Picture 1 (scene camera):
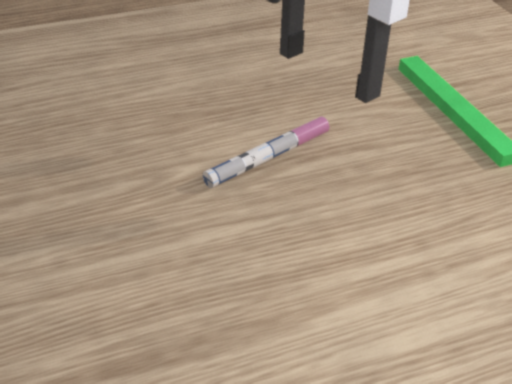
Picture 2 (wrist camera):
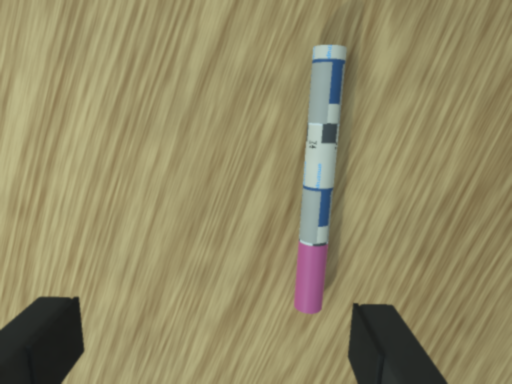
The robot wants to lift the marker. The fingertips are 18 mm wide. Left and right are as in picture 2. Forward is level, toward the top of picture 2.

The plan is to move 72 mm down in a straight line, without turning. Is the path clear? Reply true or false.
true
